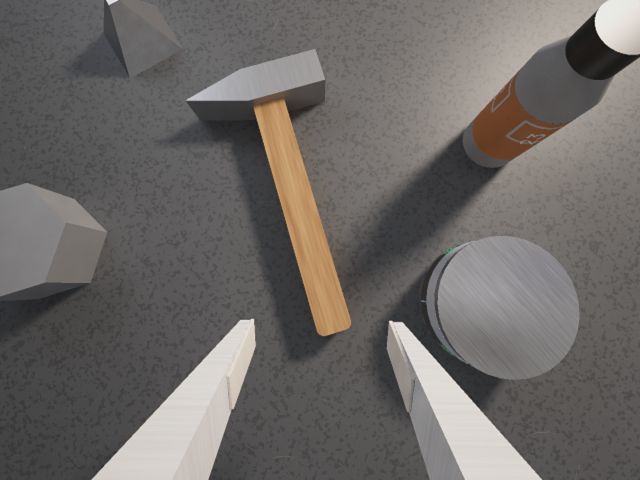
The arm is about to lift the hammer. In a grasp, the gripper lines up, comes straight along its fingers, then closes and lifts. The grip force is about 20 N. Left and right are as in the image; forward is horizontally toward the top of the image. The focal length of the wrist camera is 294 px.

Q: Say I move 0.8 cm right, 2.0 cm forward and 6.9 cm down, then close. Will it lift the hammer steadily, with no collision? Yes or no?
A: No
